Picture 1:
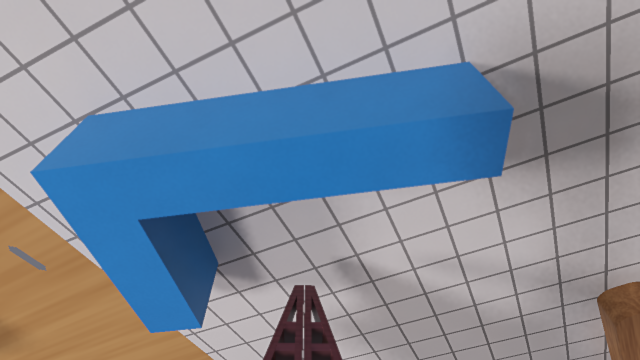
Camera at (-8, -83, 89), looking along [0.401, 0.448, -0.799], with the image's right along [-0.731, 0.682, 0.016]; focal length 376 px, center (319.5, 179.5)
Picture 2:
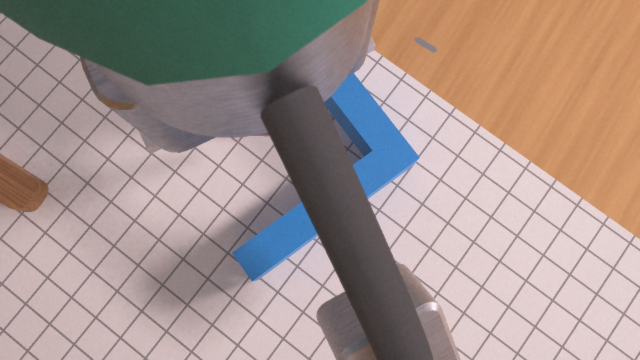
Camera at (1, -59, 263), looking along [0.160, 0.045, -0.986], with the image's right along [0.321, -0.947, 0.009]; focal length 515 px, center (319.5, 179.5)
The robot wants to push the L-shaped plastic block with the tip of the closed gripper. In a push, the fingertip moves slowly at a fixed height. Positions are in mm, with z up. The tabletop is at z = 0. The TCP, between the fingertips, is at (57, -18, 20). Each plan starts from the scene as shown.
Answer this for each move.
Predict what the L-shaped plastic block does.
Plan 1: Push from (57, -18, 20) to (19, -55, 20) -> It slides, and turns counterclockwise by about 15° (seen from above).
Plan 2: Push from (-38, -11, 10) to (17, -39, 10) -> It slides along with almost no turn.
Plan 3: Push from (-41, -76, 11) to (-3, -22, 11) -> It slides, and turns clockwise by about 15° (seen from above).
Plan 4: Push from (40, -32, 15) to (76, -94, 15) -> It slides, and turns clockwise by about 15° (seen from above).
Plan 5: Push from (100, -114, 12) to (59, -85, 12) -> It slides, and turns clockwise by about 10° (seen from above).
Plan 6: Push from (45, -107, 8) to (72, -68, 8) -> It slides, and turns counterclockwise by about 25° (seen from above).
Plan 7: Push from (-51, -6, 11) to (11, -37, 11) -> It slides along with almost no turn.
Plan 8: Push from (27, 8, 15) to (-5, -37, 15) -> It slides, and turns counterclockwise by about 15° (seen from above).
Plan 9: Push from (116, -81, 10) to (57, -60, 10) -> It slides along with almost no turn.
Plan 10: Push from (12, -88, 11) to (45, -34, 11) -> It slides, and turns clockwise by about 30° (seen from above).
